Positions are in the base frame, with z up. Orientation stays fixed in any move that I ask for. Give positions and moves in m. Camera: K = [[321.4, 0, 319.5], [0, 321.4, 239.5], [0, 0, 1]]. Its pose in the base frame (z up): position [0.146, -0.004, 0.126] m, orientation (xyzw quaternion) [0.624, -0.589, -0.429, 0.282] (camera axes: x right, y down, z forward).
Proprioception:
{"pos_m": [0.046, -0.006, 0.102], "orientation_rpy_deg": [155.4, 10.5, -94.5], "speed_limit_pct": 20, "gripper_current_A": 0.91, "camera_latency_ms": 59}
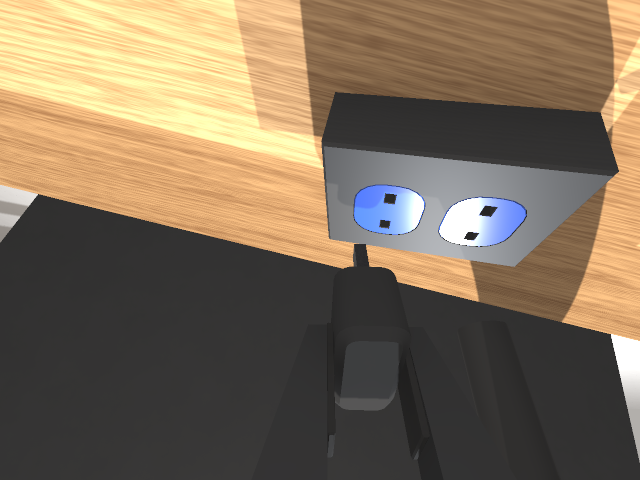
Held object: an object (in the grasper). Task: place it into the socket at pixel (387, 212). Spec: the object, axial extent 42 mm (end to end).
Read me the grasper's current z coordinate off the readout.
0.102 m

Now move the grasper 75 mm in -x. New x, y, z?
[-0.029, -0.006, 0.102]

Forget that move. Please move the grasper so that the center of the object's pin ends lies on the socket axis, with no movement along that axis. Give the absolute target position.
[0.024, -0.015, 0.102]
